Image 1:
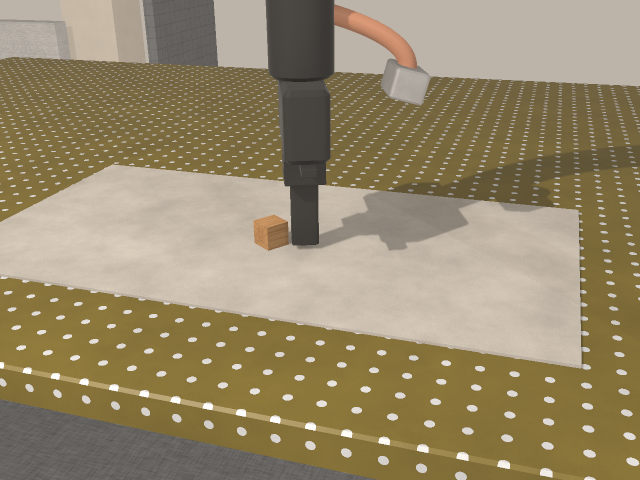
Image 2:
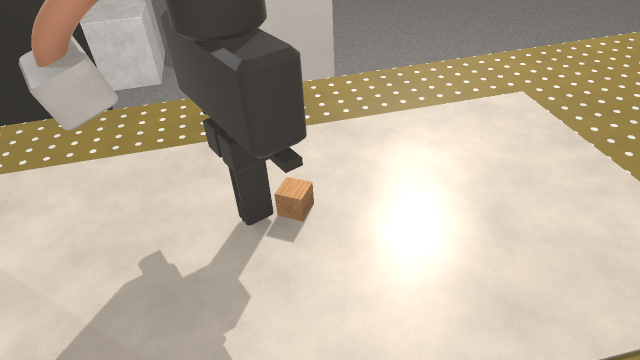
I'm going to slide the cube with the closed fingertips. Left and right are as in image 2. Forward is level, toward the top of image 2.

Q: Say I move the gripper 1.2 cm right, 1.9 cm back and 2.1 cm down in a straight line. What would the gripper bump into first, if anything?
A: The table
